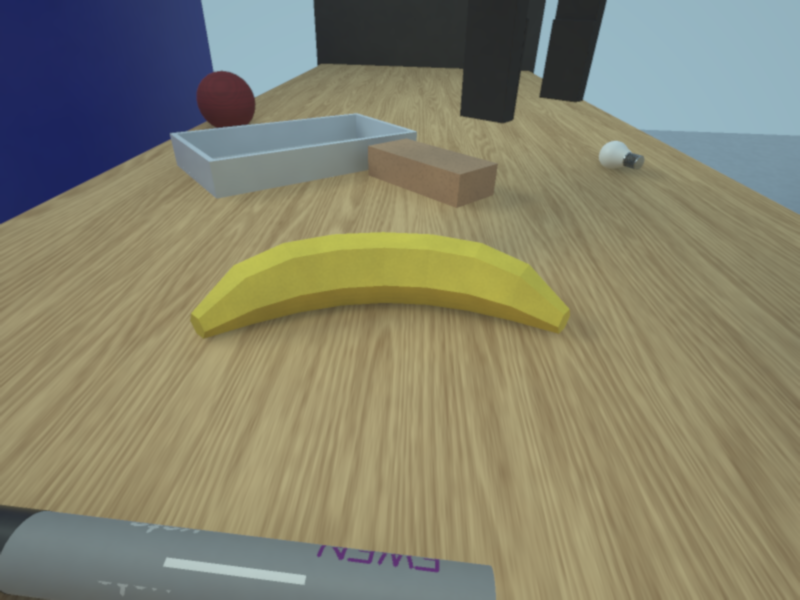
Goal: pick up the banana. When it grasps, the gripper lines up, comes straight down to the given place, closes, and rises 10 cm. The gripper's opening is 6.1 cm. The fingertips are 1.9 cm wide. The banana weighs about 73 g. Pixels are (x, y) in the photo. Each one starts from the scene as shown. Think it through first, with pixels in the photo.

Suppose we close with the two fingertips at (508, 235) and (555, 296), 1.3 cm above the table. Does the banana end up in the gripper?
Way in: a finger hits the banana at (537, 291).
Answer: No

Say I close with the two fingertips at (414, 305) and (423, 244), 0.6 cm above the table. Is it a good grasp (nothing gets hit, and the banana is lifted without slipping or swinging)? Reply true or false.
Way in: clear.
The fingers overlap it by 2.1 cm from their tips.
Width at the pads: 3.3 cm
Once gripped, the pads press on it about 5° from head-on.
Weight: about 73 g
Center of mass: (384, 277), 1.8 cm horizontally from the middle of where it's gripped
The pads can hold that.
Answer: true

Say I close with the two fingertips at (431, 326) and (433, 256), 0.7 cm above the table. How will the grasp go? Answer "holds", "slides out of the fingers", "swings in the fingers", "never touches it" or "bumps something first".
Way in: clear.
The fingers overlap it by 2.0 cm from their tips.
Width at the pads: 3.2 cm
Once gripped, the pads press on it head-on.
Weight: about 73 g
Center of mass: (384, 277), 2.2 cm horizontally from the middle of where it's gripped
The pads can hold that.
Answer: holds

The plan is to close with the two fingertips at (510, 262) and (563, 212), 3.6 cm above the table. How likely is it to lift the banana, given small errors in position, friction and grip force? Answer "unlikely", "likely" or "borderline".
Way in: clear.
Between the pads: nothing. They close 1.2 cm short of it.
Answer: unlikely

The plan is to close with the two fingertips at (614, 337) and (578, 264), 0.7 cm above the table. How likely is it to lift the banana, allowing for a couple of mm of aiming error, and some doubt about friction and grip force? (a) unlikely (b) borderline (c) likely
Way in: clear.
Between the pads: nothing. They close 0.5 cm to the side of it.
Answer: a
